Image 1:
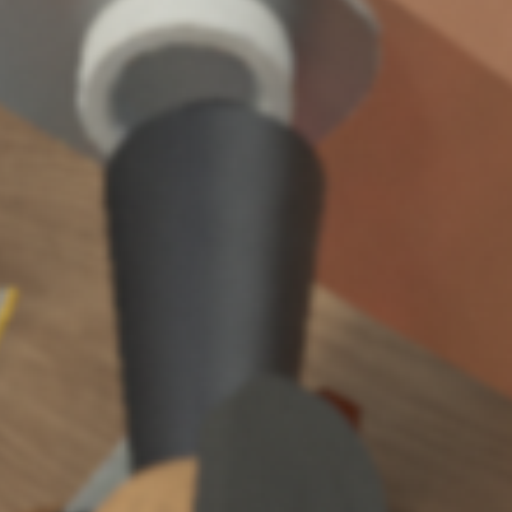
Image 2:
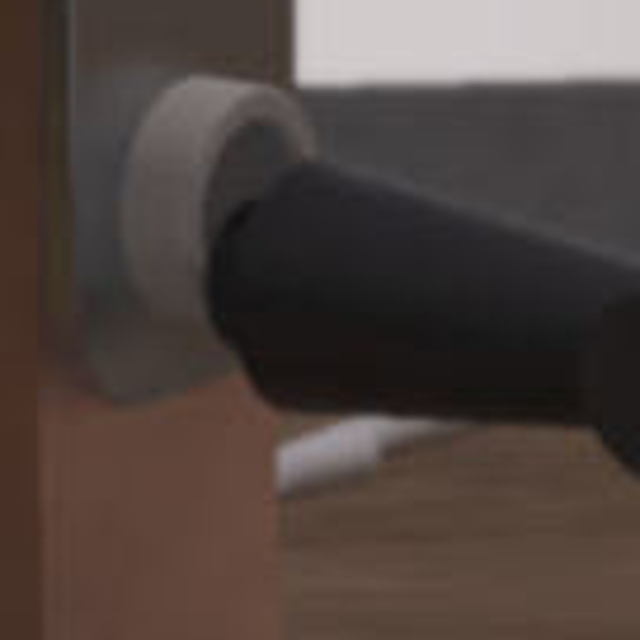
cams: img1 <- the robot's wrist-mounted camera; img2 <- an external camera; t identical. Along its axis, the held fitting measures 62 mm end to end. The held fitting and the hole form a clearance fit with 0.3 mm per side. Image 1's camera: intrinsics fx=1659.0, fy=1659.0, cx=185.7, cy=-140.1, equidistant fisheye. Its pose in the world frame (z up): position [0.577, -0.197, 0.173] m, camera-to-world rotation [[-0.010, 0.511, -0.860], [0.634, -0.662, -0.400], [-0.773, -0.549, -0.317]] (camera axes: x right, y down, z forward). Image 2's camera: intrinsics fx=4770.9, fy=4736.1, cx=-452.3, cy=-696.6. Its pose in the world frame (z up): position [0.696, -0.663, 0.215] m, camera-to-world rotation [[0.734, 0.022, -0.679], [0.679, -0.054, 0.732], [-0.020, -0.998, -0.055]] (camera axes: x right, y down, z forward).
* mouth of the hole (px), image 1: (186, 106)
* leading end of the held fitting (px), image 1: (215, 150)
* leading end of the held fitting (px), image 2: (250, 274)
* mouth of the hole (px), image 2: (255, 207)
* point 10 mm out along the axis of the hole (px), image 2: (344, 223)
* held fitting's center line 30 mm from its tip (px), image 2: (521, 326)
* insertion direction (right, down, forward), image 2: [-0.73, -0.02, 0.68]
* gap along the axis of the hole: 0.8 mm
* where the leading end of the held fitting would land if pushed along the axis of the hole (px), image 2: (243, 273)
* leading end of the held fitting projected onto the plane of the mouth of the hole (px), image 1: (215, 145)

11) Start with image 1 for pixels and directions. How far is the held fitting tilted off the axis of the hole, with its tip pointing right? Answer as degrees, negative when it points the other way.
1

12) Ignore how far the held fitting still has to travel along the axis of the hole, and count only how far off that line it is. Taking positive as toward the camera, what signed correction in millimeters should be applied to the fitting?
+5.5 mm

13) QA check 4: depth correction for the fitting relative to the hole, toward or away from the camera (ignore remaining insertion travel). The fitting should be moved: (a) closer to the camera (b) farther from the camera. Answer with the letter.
a

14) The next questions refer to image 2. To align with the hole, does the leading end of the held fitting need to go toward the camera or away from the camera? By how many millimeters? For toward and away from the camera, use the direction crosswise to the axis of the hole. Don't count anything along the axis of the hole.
away, 0.4 mm
